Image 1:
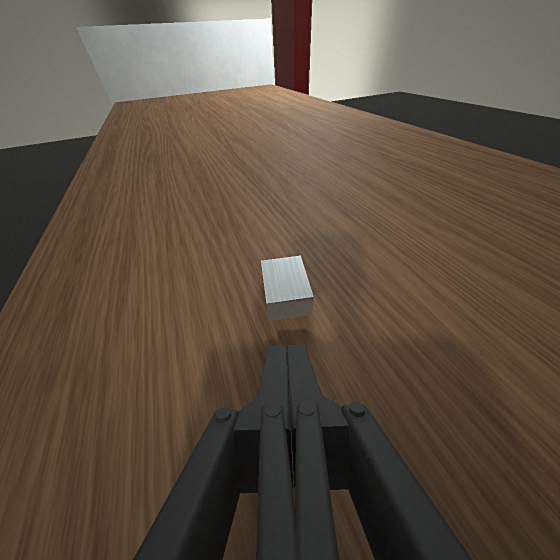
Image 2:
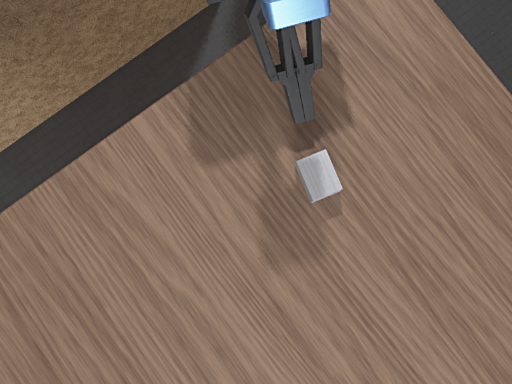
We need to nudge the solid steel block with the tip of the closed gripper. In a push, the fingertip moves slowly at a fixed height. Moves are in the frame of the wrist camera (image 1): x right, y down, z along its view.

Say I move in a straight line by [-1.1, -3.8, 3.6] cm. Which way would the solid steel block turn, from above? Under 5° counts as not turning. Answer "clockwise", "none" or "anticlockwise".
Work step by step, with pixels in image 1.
The push goes from [287, 365] to [270, 290].
In image 1, it goes mostly up.
The center of mass is at [285, 286].
The push's line passes left of the center of mass.
Pushing up, left of the center of mass, turns it clockwise.
Answer: clockwise
